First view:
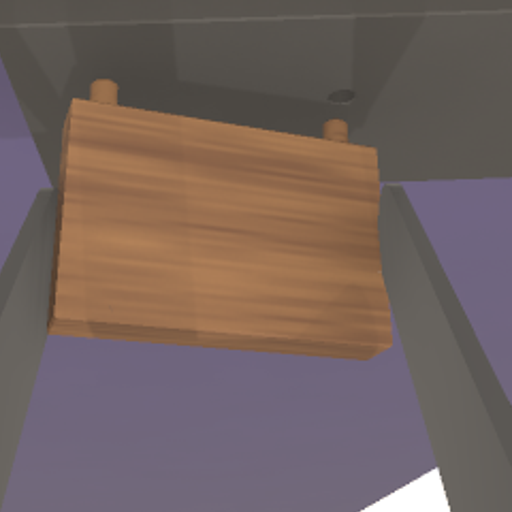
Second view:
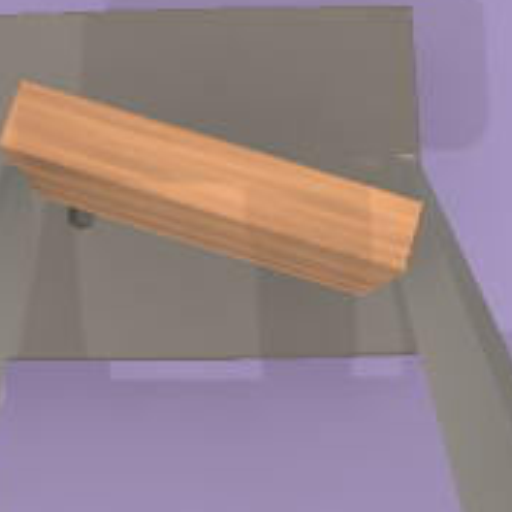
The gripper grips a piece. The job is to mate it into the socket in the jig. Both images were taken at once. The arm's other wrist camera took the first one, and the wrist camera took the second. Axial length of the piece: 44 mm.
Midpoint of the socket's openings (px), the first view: (225,101)
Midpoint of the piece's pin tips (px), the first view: (224,104)
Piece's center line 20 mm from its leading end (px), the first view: (224,205)
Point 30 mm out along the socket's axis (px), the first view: (232,253)
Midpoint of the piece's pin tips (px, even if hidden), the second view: (208,225)
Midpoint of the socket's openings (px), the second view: (207,212)
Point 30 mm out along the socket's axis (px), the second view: (199,177)
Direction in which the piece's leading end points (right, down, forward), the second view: [-0.05, 0.21, 0.98]
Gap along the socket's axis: 2.3 mm
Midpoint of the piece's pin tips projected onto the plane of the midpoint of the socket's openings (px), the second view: (208,228)
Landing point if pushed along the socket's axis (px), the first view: (224,93)
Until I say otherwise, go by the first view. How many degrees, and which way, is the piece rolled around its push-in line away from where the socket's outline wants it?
18° clockwise.
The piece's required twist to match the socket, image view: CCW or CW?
CCW
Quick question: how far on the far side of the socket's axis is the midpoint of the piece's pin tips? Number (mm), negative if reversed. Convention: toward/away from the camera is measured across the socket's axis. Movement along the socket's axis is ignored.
-2.7
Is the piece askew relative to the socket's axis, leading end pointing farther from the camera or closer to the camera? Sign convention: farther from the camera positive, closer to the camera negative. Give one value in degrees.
0
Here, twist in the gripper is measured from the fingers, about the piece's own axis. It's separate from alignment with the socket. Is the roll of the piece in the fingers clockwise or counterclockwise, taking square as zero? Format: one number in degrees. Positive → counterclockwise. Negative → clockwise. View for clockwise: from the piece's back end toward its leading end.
-18
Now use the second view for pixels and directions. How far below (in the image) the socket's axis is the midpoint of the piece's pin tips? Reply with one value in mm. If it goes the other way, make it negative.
2.7
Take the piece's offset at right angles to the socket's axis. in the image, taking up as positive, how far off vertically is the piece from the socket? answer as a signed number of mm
-2.7 mm
